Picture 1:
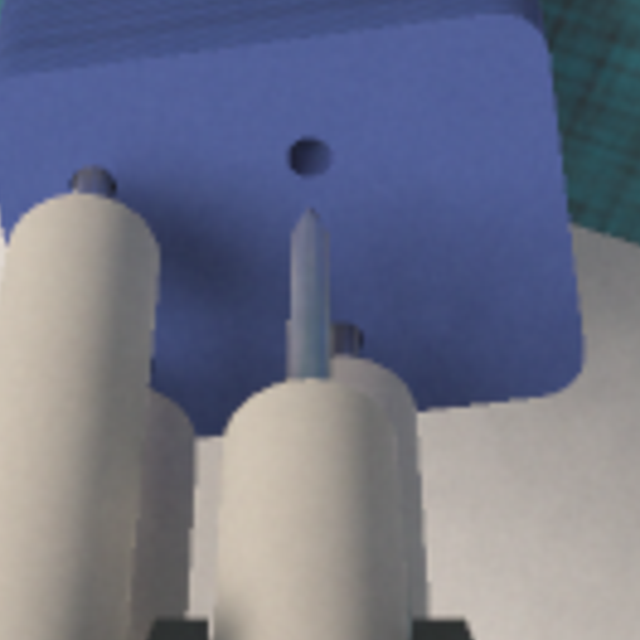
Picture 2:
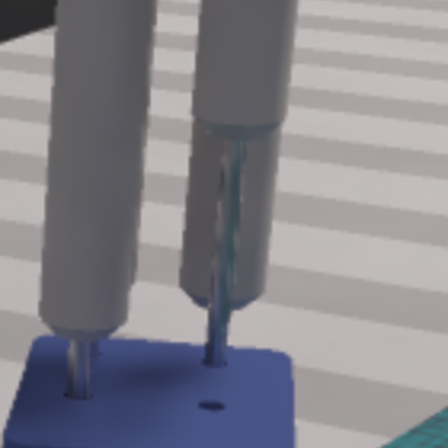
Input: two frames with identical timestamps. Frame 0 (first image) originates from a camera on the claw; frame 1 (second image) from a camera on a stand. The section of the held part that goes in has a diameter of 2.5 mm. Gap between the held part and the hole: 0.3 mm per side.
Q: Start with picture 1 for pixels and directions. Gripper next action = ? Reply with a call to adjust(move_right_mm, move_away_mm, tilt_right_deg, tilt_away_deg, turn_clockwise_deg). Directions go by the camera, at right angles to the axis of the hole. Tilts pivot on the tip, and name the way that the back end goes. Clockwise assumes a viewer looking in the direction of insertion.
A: adjust(0.0, -0.1, 0, 0, 0)
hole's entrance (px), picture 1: (309, 157)
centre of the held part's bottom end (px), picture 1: (310, 208)
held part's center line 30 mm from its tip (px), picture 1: (310, 495)
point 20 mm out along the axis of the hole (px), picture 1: (310, 325)
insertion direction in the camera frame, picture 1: [0.00, -0.43, 0.90]
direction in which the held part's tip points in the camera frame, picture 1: [0.00, -0.43, 0.90]
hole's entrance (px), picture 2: (211, 405)
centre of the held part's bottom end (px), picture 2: (216, 351)
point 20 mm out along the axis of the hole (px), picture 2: (228, 230)
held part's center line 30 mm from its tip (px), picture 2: (242, 77)
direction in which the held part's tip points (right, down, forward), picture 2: [-0.01, 0.92, 0.39]
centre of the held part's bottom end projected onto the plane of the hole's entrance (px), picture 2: (210, 405)
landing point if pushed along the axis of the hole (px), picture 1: (309, 158)
